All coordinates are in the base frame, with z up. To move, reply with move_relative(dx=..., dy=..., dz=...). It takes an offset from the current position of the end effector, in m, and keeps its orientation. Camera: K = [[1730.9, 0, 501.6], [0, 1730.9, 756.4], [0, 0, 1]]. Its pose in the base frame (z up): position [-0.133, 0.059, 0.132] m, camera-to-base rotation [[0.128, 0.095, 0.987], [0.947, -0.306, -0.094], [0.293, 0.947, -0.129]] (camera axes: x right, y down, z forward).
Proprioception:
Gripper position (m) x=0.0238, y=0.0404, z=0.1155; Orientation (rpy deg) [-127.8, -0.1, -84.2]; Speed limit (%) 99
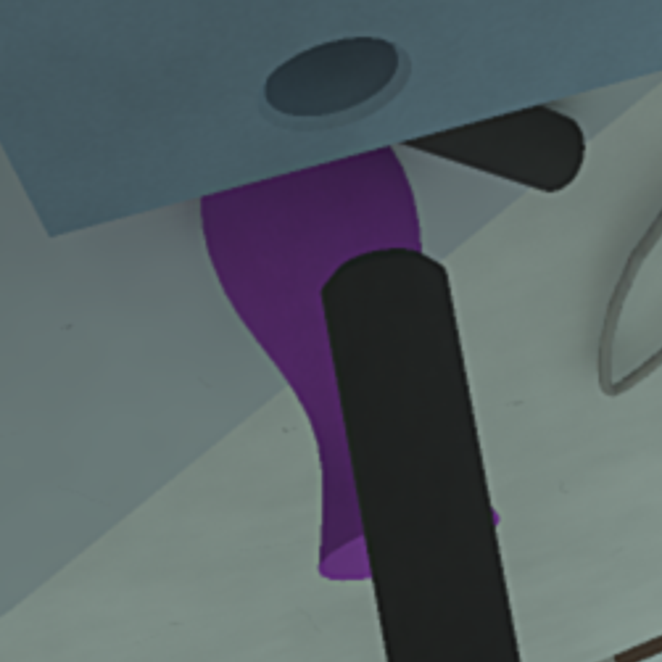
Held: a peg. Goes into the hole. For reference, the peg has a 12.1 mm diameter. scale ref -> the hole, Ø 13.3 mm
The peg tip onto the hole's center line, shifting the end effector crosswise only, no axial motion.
move_relative(dx=-0.0001, dy=0.0009, dz=0.0000)

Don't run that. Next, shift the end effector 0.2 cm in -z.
move_relative(dx=0.0000, dy=0.0000, dz=-0.0020)
